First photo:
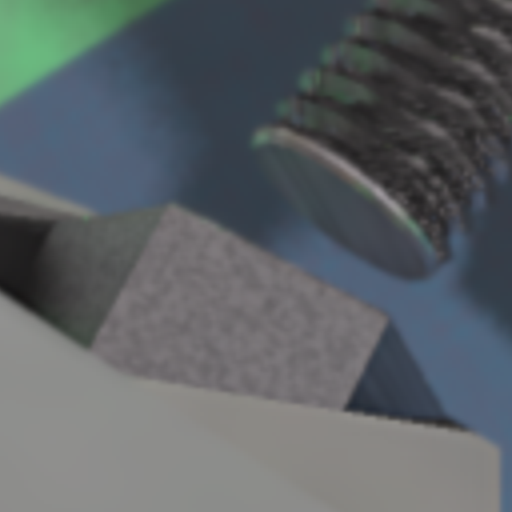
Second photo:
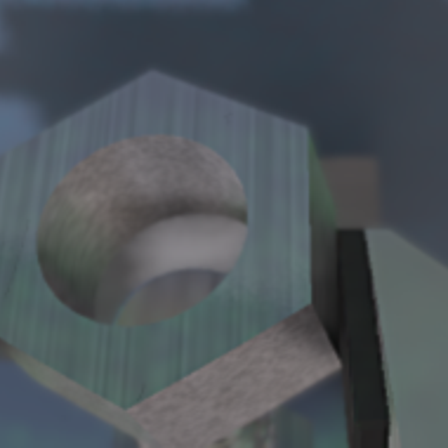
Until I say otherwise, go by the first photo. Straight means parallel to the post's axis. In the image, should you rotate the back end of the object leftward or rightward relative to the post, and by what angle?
Leftward, 10.0°
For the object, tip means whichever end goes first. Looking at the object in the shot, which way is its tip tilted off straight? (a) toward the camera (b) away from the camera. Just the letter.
b
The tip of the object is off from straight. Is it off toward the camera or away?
away
